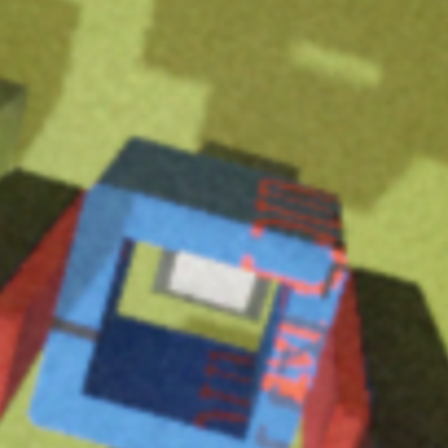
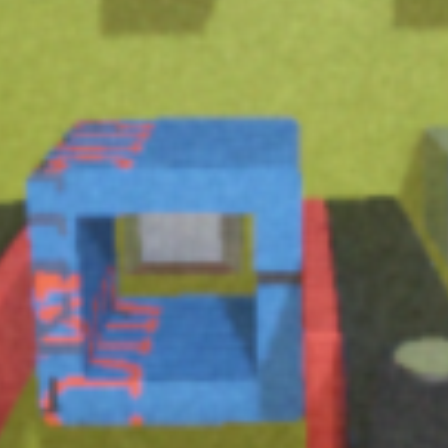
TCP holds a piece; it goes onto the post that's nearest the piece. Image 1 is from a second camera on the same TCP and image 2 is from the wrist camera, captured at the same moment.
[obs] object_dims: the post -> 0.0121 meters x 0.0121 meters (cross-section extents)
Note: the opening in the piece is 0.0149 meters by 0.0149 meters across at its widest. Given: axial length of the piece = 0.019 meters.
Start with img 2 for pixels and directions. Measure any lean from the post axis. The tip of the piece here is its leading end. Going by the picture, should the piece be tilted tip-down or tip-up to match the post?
tip-down

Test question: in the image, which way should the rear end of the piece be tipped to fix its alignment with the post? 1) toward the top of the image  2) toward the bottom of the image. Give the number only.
1

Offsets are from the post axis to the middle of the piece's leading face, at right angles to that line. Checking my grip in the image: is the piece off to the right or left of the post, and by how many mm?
Right, 0.9 mm

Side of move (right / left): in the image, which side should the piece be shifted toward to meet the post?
Left

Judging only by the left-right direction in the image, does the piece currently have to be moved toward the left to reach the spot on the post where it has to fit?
Yes
